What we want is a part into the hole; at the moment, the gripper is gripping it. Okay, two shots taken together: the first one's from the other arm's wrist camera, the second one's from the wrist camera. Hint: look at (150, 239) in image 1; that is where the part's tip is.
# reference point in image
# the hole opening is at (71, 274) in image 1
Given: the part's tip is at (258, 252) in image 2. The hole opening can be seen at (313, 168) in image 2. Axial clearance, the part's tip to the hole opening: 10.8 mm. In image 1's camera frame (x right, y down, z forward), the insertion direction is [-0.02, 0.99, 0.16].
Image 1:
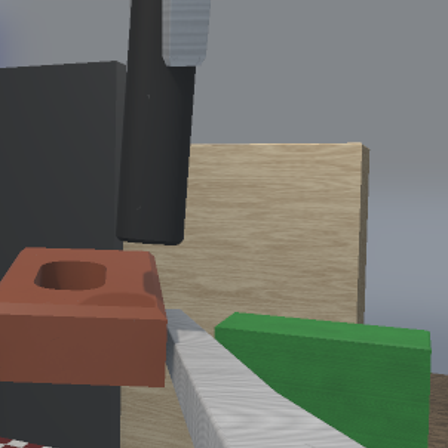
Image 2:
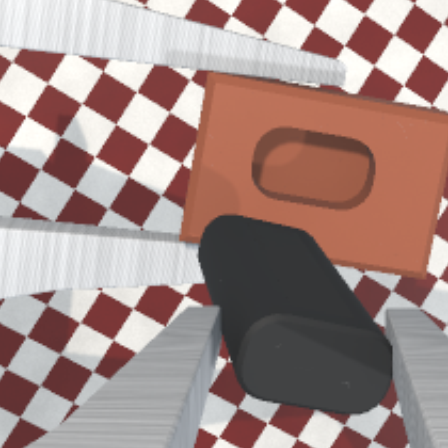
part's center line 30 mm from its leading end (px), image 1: (159, 102)
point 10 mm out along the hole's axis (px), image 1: (72, 232)
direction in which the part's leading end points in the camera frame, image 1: [-0.07, 1.00, 0.03]
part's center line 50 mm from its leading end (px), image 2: (307, 347)
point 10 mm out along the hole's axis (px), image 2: (318, 176)
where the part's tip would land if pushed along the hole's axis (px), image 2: (255, 240)
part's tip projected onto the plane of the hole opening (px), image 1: (148, 287)

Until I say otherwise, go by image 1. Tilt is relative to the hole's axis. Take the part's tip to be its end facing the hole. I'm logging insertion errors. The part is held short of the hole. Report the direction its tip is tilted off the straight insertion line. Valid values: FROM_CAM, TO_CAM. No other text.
TO_CAM

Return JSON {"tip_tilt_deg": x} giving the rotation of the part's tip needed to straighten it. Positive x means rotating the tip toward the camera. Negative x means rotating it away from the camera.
{"tip_tilt_deg": -7}

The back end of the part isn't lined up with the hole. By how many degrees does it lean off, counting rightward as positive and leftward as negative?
+2°

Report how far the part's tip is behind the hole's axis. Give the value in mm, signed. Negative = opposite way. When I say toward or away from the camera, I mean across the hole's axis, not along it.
-9.8

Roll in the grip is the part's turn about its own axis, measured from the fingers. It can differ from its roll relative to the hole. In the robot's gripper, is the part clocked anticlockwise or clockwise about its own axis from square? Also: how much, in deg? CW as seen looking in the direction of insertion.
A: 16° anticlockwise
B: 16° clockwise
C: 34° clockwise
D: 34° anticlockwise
B

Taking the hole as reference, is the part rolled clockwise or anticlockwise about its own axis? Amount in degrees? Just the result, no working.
clockwise, 5°

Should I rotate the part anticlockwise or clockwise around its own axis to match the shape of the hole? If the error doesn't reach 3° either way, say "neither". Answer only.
anticlockwise

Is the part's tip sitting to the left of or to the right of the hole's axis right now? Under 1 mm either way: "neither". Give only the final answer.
right

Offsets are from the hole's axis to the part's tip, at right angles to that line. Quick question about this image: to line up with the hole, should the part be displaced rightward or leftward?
It should be displaced leftward.

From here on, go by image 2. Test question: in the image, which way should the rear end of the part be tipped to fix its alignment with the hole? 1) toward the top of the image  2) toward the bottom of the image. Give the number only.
1

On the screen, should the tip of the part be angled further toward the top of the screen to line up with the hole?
No
